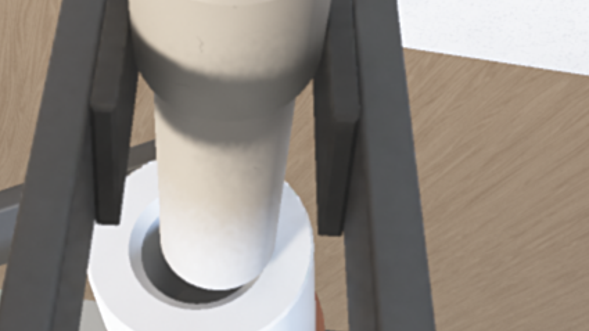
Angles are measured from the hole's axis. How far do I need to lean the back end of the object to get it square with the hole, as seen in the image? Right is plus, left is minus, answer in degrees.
-5°
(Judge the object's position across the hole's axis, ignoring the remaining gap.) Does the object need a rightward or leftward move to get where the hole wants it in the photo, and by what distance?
Leftward, 2.7 mm
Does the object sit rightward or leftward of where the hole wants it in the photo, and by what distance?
Rightward, 2.7 mm
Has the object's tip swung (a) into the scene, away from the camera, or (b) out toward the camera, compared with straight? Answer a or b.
a
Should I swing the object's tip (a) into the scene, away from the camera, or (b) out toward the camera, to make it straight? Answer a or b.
b
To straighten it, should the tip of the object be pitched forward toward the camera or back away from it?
The tip should be pitched forward toward the camera.
